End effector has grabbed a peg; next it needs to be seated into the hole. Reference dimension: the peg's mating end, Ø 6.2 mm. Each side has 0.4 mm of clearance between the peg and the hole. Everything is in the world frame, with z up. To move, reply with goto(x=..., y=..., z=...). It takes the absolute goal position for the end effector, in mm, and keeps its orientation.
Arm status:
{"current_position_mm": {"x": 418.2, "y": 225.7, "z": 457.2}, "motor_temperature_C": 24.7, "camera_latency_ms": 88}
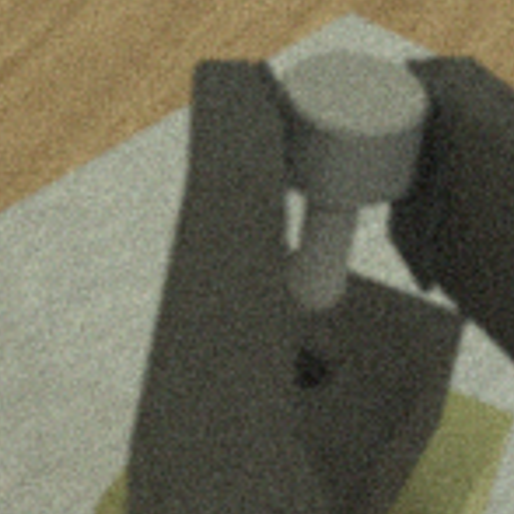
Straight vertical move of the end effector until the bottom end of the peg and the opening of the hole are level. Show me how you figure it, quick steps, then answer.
Now at {"x": 418.2, "y": 225.7, "z": 457.2}
Move by {"x": 0.0, "y": 0.0, "z": -9.8}
x: 418.2 + 0.0 = 418.2
y: 225.7 + 0.0 = 225.7
z: 457.2 - 9.8 = 447.4
Final answer: goto(x=418.2, y=225.7, z=447.4)
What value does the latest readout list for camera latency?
88 ms
